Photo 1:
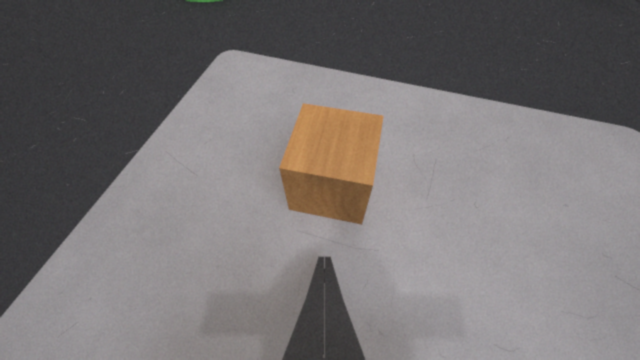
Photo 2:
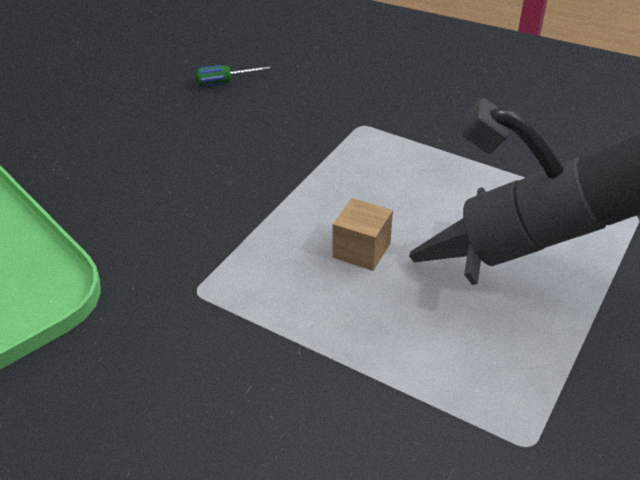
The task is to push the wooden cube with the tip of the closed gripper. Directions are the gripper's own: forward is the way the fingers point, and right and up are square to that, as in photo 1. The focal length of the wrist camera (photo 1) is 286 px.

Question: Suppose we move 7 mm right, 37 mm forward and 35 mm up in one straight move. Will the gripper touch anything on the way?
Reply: Yes
